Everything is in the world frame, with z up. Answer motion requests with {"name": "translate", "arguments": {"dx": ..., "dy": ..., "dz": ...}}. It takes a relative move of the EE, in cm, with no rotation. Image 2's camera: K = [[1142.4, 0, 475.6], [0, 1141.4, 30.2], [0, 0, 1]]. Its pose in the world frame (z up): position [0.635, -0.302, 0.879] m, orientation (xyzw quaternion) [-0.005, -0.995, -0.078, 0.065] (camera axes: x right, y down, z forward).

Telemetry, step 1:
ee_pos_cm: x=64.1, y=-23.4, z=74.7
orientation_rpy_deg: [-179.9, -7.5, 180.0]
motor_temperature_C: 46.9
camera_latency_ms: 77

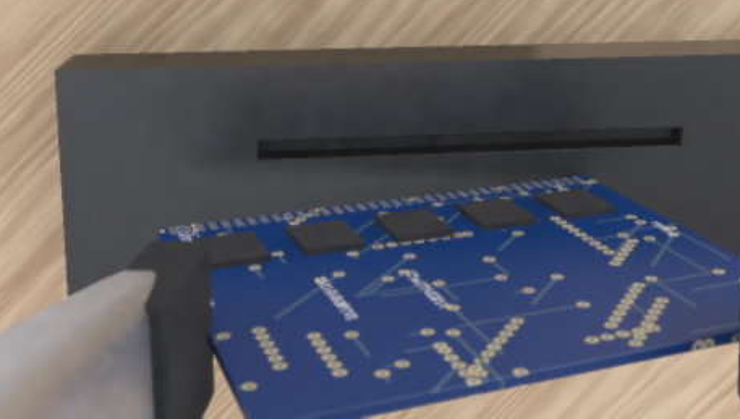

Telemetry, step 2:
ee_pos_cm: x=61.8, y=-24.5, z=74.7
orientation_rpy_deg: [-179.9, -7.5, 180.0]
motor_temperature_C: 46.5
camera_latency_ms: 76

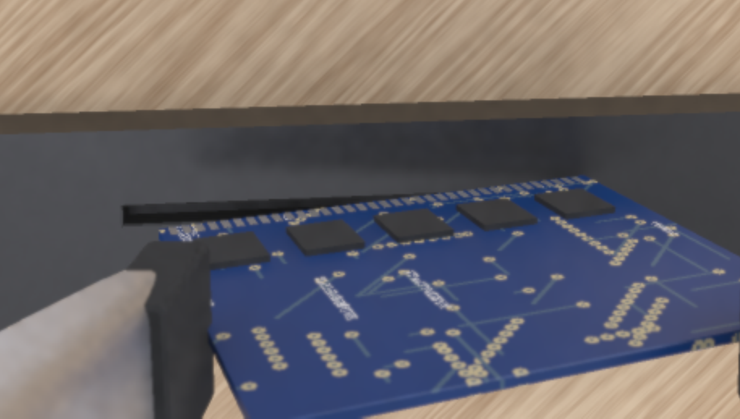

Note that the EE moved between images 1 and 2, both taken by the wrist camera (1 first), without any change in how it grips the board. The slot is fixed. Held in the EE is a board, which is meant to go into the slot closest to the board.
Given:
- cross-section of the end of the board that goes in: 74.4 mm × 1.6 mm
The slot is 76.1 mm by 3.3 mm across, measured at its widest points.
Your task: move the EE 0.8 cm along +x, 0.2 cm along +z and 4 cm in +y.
{"name": "translate", "arguments": {"dx": 0.8, "dy": 4.0, "dz": 0.2}}
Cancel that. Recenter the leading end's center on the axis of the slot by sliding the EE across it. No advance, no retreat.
{"name": "translate", "arguments": {"dx": 0.7, "dy": 0.4, "dz": 0.0}}
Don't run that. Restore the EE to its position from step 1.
{"name": "translate", "arguments": {"dx": 2.3, "dy": 1.1, "dz": 0.0}}
